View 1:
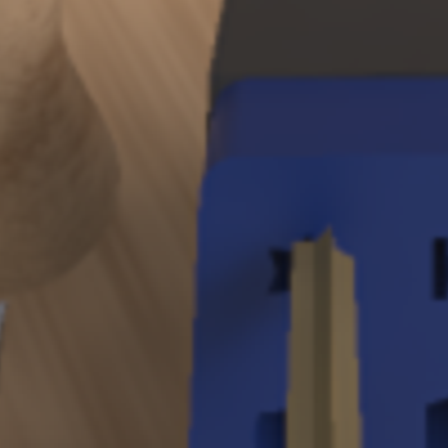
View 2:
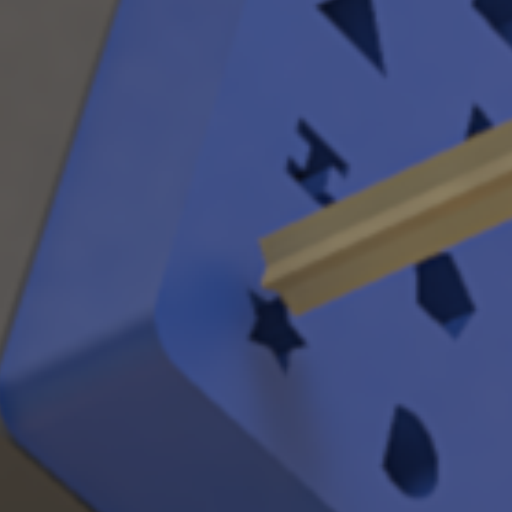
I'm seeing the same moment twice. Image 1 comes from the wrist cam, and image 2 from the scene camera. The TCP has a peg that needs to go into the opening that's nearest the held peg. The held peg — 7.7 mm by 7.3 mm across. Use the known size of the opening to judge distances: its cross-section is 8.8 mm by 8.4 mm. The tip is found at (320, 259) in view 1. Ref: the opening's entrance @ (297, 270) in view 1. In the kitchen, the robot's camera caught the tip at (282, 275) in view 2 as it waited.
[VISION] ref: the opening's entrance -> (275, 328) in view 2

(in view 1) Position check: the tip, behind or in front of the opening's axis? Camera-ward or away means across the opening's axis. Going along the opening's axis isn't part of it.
in front

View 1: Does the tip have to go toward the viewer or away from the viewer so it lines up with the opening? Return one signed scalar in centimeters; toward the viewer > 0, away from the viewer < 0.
-0.3

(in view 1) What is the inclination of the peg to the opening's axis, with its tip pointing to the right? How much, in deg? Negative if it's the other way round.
0
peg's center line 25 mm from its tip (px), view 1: (319, 414)
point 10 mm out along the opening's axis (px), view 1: (295, 326)
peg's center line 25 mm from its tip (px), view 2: (495, 176)
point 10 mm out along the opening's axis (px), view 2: (358, 290)
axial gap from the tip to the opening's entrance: 0.3 cm
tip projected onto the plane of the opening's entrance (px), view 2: (260, 285)
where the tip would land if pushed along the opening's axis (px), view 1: (320, 245)
